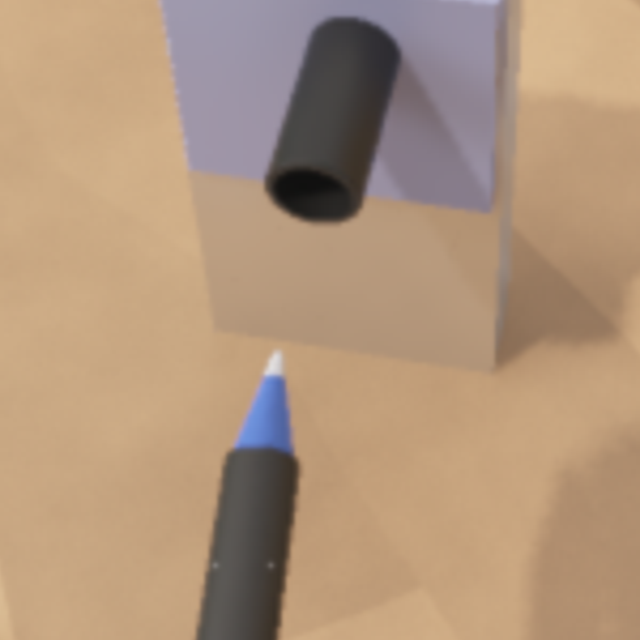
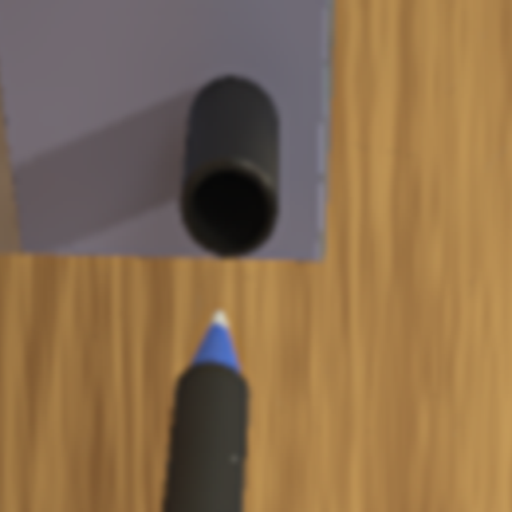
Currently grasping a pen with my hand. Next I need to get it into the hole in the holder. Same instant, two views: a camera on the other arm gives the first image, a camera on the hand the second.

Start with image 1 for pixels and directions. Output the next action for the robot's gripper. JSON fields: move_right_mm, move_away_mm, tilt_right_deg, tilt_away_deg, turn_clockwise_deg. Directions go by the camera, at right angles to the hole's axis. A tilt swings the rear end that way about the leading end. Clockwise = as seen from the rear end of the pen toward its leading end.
{"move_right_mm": -1.5, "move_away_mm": -0.4, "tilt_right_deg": -7, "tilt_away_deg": 0, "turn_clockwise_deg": 0}
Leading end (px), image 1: (278,353)
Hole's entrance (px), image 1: (312,195)
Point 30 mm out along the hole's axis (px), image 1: (262,369)
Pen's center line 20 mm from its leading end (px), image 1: (259,487)
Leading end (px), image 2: (219,313)
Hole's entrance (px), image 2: (229,210)
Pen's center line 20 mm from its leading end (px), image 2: (211,410)
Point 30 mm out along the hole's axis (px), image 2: (224,316)
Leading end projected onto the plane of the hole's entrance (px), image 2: (224,220)
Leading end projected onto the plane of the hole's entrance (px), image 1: (322,199)
